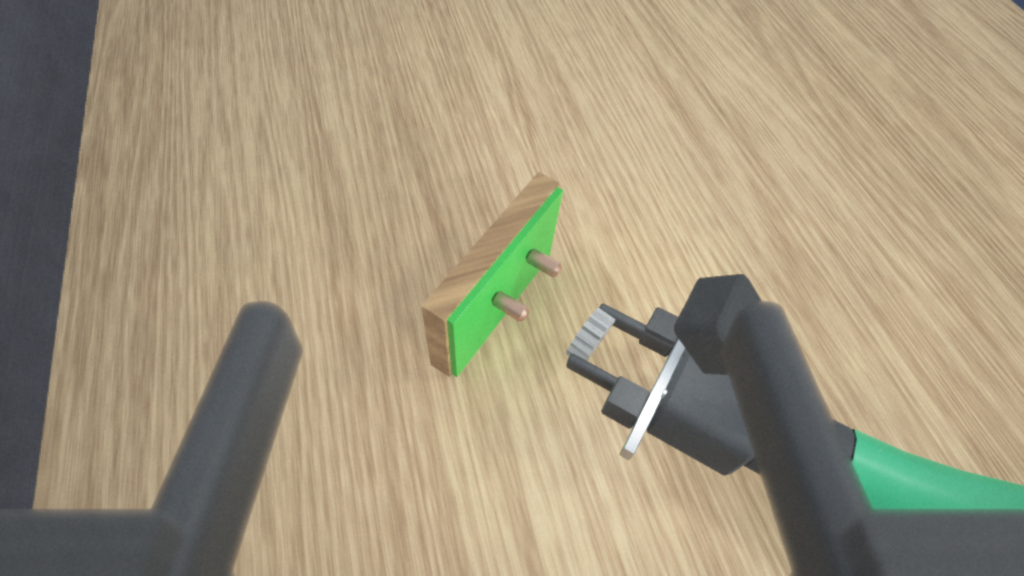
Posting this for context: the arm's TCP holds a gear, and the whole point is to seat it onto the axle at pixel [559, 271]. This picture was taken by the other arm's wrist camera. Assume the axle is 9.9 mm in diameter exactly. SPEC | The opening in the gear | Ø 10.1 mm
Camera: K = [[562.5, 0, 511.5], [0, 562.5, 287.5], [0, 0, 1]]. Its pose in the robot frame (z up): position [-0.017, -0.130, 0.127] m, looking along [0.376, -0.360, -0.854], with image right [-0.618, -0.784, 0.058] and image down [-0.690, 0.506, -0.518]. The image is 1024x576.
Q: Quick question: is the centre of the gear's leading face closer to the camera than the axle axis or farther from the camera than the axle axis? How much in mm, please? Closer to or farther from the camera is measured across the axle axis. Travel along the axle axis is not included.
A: Hard to tell from this view: probably between 13 mm closer and 0 mm. A closer look or another angle would help.

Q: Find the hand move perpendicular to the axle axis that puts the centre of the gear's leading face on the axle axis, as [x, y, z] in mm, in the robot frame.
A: [7.4, -22.3, 5.3]

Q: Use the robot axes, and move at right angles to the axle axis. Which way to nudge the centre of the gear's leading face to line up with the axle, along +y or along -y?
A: -y

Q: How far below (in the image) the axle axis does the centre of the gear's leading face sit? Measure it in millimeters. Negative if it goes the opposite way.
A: +23

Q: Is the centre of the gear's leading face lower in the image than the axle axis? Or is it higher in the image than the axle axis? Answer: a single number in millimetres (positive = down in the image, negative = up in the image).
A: +23

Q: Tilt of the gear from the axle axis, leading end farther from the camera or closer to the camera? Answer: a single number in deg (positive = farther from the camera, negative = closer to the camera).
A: -0.6

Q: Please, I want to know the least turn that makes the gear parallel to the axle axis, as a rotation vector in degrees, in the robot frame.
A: [-1, 3, 4]

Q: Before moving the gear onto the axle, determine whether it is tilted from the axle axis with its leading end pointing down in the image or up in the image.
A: Up

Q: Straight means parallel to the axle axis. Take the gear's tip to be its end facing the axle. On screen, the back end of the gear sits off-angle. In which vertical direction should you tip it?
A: Up

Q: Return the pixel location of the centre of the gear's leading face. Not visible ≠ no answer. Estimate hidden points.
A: (582, 330)

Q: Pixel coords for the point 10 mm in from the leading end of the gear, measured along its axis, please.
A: (596, 341)

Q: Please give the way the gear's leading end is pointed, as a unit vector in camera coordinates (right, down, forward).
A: [-0.79, -0.56, 0.23]

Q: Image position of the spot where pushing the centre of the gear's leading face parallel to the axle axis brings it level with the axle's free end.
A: (537, 304)

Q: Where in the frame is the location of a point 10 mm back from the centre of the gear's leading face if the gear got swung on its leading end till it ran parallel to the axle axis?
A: (597, 339)

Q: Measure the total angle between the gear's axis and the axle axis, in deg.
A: 4.7
